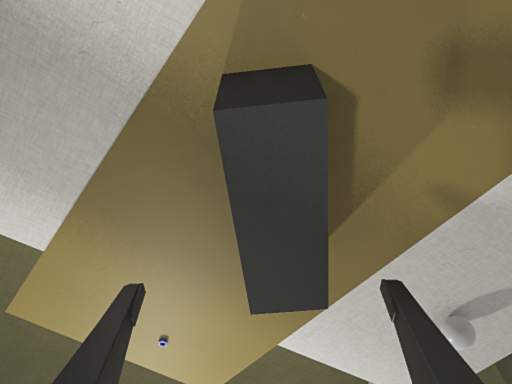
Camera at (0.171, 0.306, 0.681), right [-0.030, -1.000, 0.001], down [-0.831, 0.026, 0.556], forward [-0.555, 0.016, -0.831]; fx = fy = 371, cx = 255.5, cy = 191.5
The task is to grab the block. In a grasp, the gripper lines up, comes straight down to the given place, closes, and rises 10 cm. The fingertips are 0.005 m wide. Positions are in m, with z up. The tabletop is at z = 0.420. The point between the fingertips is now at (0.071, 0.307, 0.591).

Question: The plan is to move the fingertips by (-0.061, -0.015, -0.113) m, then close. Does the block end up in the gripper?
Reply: Yes.

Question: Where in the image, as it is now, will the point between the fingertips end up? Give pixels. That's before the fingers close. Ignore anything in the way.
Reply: (282, 221)

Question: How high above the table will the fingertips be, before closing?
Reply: 0.058 m

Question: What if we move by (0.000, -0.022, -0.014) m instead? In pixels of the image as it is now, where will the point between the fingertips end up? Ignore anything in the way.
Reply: (320, 256)

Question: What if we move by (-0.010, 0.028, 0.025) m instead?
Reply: (175, 371)

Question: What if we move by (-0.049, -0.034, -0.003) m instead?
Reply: (343, 356)

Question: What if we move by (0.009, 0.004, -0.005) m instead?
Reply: (249, 257)

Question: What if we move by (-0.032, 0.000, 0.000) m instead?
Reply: (263, 340)

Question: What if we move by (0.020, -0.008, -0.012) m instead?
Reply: (284, 219)

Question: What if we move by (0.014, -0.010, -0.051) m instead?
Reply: (281, 175)
